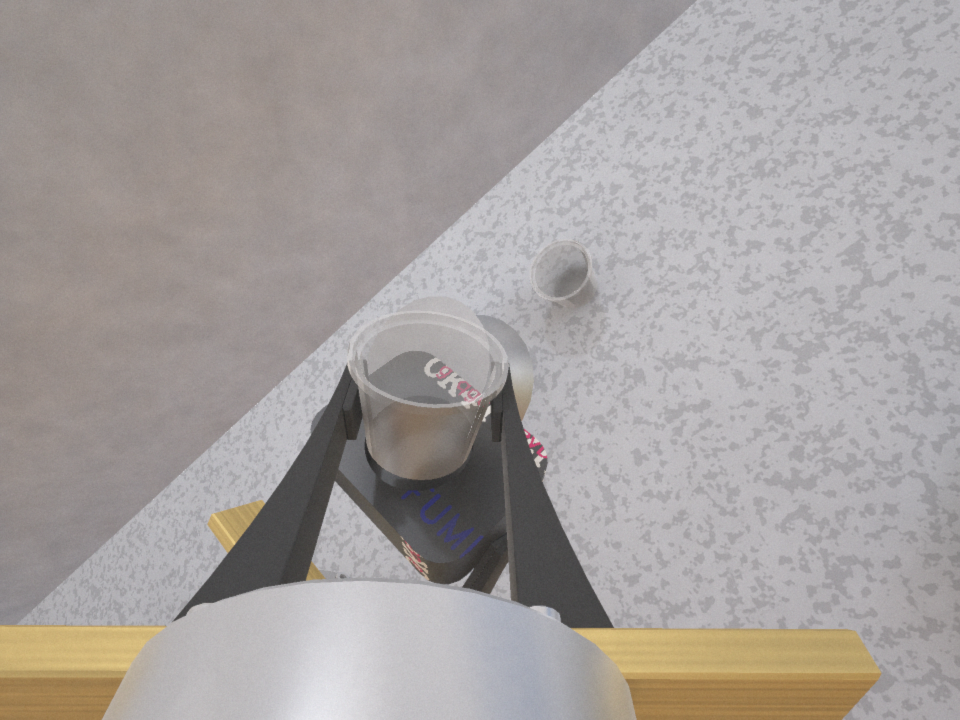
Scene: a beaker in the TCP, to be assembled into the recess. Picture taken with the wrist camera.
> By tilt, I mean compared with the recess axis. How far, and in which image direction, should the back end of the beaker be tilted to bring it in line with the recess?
10° to the left
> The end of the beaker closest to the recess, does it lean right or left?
It leans left.
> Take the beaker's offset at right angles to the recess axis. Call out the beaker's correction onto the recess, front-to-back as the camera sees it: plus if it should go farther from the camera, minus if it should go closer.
+5 mm
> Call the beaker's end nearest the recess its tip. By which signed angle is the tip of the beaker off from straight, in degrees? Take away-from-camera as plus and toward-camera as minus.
-13°
